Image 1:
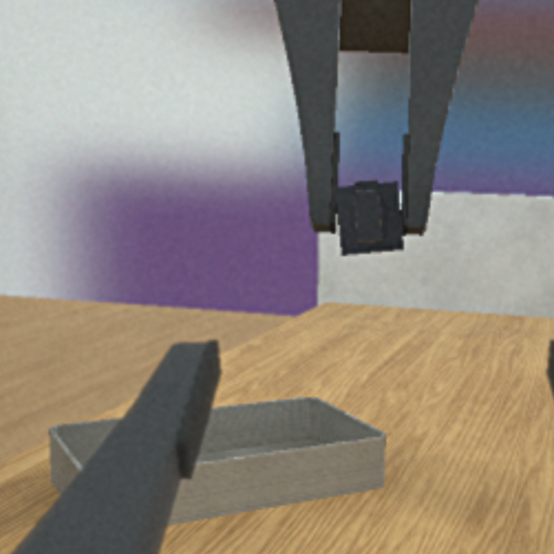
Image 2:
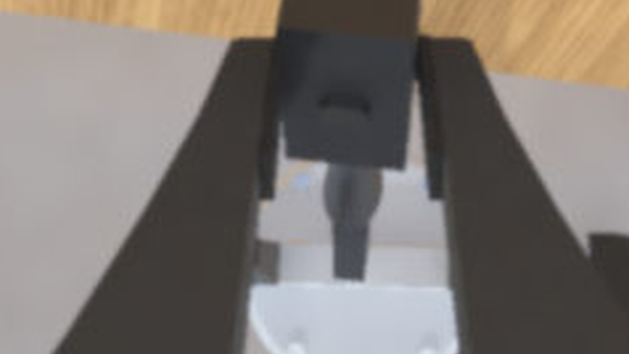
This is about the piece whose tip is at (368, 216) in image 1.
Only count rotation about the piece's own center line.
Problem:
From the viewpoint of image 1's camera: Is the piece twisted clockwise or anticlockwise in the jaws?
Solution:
Anticlockwise

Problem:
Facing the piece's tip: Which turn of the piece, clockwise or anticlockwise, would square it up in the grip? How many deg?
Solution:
7° clockwise

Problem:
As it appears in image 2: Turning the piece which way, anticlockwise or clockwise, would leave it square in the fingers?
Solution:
Anticlockwise
